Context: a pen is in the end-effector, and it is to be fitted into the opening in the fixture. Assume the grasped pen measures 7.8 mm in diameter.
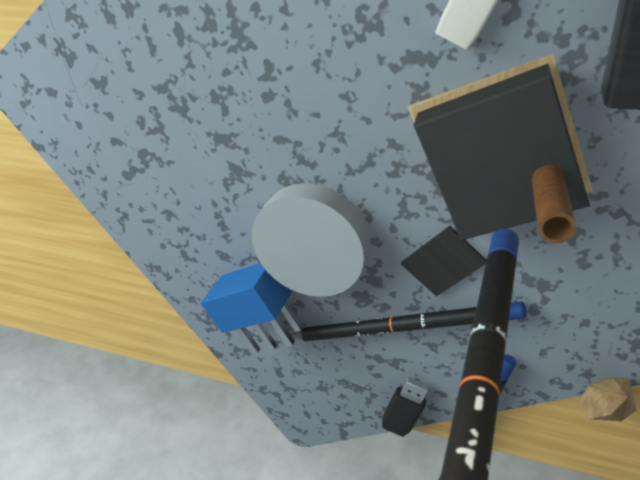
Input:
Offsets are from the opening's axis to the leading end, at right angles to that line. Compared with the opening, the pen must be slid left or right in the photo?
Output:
Right
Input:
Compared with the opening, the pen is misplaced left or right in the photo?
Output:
Left
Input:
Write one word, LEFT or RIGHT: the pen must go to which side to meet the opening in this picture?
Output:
RIGHT
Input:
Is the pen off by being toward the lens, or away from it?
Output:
Toward the lens, 7.1 mm.
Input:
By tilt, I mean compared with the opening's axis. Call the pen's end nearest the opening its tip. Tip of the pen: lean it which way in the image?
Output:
Left
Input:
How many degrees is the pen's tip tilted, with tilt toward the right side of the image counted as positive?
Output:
5.1°
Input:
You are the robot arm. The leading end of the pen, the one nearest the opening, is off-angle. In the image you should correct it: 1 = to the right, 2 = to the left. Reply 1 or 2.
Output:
2
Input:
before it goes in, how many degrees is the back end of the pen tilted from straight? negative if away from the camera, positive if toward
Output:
+3.1°
